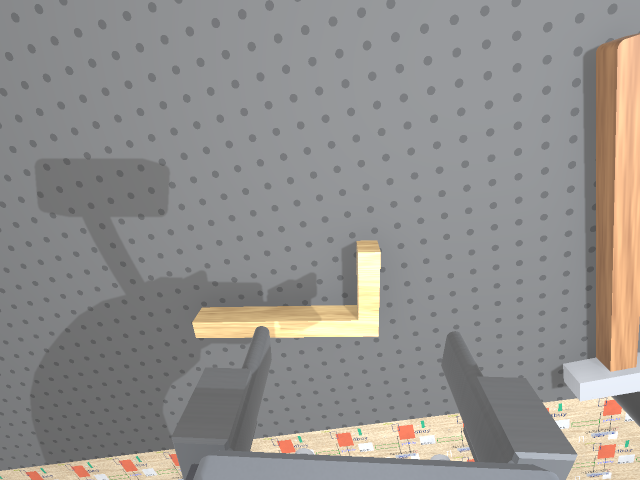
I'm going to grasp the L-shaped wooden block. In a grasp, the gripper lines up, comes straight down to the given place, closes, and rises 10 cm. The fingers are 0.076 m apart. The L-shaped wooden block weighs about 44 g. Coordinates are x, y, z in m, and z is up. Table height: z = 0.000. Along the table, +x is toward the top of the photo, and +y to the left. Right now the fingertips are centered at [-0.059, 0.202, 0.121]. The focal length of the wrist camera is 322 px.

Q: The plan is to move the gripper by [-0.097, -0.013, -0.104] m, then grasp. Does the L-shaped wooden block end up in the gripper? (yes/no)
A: no

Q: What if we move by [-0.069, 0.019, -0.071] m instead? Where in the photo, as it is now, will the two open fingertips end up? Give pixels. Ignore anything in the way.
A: [269, 349] and [373, 352]

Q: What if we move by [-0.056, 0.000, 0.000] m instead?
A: [277, 429] and [426, 435]

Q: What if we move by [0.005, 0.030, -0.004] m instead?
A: [208, 327] and [374, 332]

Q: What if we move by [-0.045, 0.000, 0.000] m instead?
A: [276, 414] and [429, 420]

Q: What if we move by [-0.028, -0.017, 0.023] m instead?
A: [306, 437] and [493, 445]

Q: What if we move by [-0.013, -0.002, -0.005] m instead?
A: [278, 358] and [439, 363]
